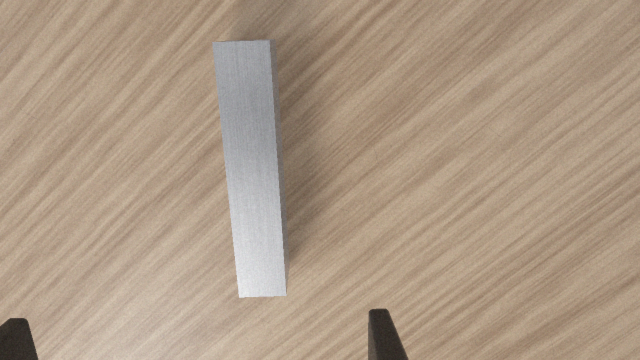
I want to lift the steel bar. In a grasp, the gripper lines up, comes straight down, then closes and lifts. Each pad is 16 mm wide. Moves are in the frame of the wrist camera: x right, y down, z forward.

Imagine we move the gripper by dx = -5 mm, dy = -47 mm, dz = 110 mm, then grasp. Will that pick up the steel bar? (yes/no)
yes
